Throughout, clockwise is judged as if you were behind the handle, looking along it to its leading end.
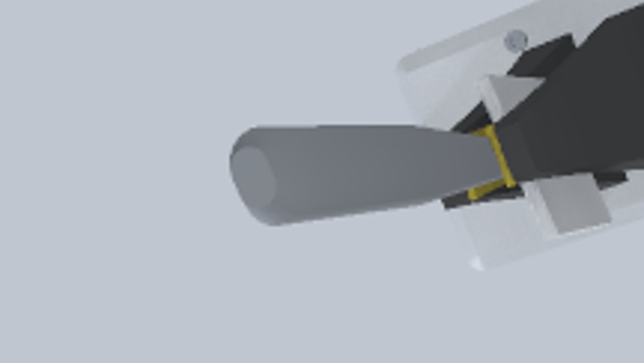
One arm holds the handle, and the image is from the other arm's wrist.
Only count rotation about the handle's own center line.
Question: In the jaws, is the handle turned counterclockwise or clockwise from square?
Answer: Clockwise

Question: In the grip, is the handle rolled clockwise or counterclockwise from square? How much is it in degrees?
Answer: Clockwise, 5°
